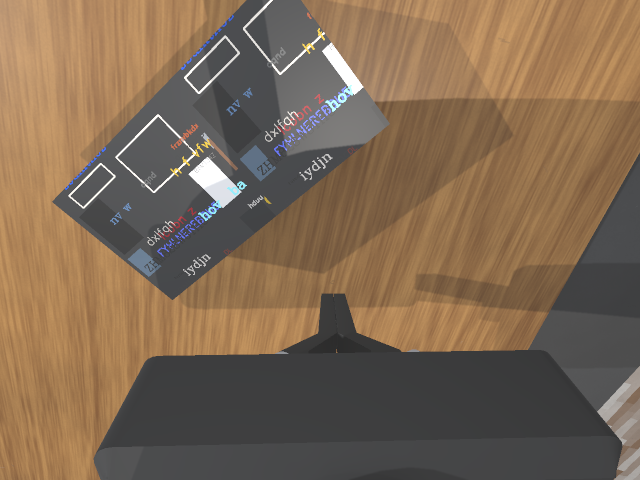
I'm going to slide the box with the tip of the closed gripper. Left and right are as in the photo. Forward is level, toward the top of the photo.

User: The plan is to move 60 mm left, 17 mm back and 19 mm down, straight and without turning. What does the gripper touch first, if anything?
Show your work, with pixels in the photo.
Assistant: Path of the gripper's tip: (332, 302) to (203, 310)
Height above the table: 33 mm to 13 mm
Nothing is in the way.
Answer: Nothing

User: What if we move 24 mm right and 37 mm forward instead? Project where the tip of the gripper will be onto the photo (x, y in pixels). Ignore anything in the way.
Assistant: (397, 219)

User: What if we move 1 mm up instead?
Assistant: (332, 303)

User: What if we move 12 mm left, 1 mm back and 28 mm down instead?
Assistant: (303, 271)
